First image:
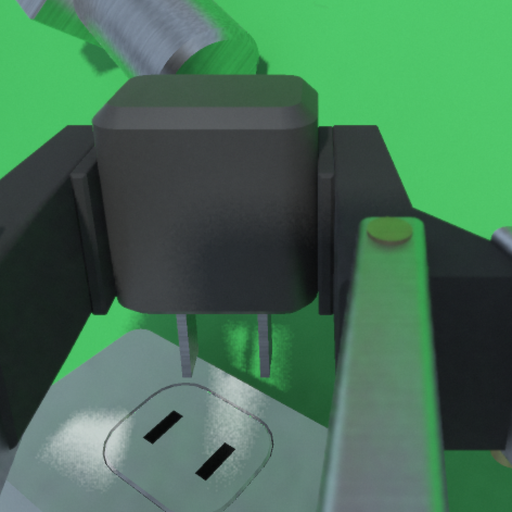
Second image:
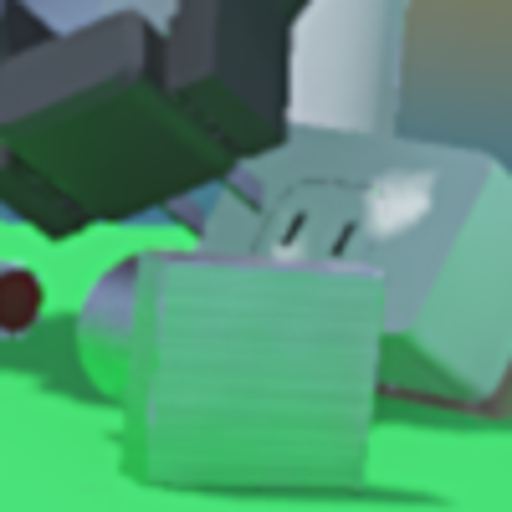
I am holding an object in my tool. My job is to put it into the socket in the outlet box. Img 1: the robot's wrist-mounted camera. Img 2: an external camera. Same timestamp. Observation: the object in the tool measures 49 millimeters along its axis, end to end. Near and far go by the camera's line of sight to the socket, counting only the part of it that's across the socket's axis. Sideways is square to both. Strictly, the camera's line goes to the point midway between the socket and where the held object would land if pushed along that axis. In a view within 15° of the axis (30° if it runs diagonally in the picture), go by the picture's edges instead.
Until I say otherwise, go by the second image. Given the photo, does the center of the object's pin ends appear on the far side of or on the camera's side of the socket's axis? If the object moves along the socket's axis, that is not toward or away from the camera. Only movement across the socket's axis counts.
Far side
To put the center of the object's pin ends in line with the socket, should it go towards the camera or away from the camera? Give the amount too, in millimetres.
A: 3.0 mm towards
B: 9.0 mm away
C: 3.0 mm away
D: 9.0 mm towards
A
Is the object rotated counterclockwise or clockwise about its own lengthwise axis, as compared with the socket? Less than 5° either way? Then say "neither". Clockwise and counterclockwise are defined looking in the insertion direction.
Counterclockwise
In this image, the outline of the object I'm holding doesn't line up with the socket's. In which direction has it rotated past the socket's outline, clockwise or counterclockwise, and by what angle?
Counterclockwise, 34°.
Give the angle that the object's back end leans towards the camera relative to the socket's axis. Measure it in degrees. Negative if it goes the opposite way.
0
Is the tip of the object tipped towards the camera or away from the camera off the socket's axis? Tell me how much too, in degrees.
0°
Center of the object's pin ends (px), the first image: [228, 365]
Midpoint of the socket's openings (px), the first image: [188, 443]
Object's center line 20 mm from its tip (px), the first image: [222, 263]
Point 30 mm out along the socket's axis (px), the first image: [174, 300]
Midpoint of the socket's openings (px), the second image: [318, 234]
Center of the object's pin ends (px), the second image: [232, 213]
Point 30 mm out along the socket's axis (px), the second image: [219, 149]
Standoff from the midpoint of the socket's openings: 15.6 mm
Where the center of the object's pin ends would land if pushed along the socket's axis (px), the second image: [283, 256]
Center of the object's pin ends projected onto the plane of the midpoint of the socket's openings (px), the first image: [233, 435]
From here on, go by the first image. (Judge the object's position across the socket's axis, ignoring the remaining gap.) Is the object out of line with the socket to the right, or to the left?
right
